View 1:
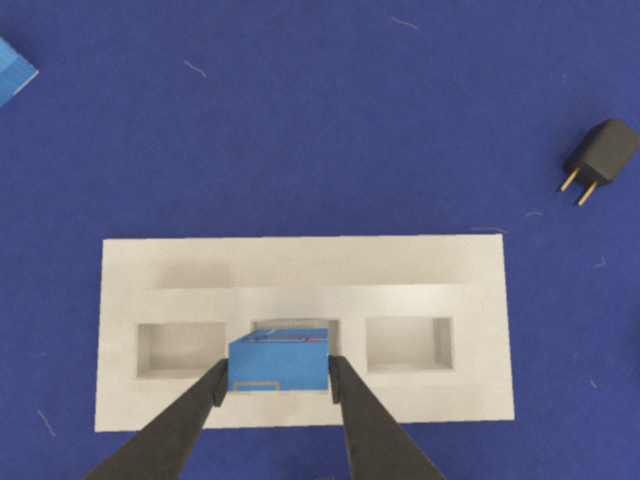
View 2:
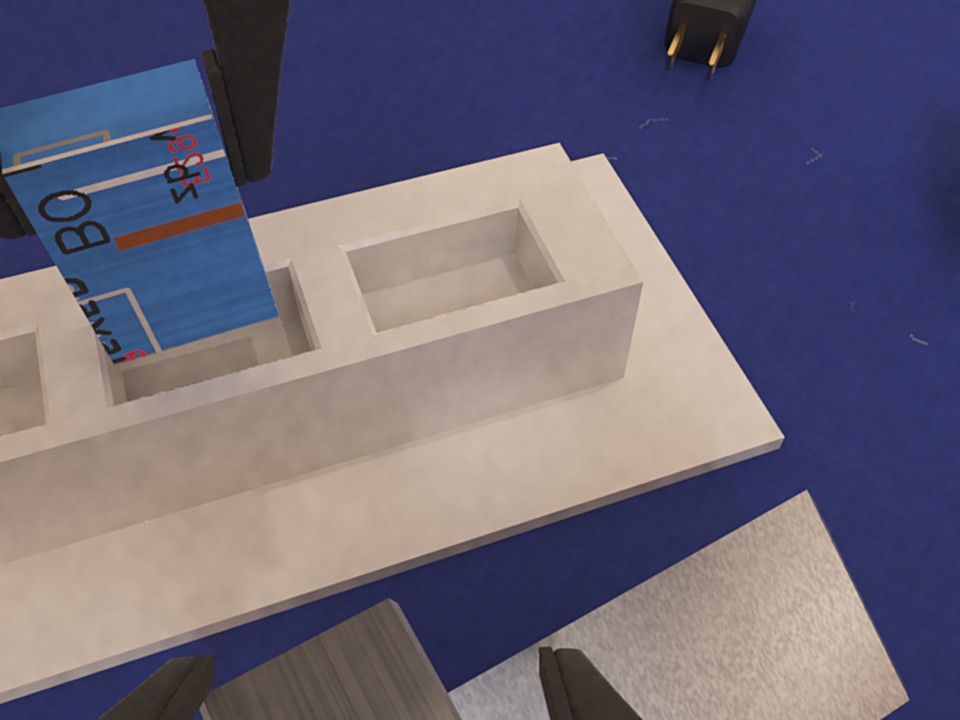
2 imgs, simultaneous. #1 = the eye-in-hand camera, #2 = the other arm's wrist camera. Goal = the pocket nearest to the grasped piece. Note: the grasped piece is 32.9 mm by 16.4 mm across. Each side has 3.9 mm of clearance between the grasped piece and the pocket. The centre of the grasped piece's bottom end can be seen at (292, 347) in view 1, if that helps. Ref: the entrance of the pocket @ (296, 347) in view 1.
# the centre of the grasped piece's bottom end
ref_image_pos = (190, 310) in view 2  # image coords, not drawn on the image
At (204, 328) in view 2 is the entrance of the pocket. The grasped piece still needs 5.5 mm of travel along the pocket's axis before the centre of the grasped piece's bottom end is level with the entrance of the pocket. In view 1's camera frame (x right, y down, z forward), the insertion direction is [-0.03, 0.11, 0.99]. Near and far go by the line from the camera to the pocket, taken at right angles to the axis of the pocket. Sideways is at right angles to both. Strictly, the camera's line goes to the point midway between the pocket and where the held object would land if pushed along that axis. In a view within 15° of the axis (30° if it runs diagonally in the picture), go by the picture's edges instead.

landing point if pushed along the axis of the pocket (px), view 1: (293, 345)
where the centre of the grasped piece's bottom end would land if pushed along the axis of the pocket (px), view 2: (196, 327)
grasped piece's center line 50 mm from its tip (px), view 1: (277, 368)
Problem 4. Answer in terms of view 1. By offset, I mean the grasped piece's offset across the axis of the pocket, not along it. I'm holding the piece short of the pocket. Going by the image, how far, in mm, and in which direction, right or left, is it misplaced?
1.5 mm, left
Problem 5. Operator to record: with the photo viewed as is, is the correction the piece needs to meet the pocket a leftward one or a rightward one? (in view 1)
Rightward
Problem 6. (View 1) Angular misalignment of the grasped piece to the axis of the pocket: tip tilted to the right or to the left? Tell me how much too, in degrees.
right, 3°
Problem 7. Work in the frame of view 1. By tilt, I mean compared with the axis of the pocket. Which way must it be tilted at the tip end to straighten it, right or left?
left
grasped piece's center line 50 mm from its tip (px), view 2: (103, 114)
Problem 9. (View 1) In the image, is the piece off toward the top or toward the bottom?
Top
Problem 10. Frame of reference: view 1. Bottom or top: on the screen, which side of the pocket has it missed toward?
top
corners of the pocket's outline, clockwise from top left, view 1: (252, 321), (338, 319), (339, 372), (252, 374)
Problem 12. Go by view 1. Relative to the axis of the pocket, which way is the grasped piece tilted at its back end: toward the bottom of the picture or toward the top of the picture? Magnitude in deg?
up, 1°
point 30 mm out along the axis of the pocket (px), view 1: (293, 358)
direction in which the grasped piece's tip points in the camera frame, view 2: [0.05, 0.59, 0.81]
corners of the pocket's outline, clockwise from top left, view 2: (96, 311), (287, 262), (315, 346), (112, 401)
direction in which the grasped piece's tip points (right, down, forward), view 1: [0.02, 0.12, 0.99]
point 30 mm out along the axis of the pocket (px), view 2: (168, 225)
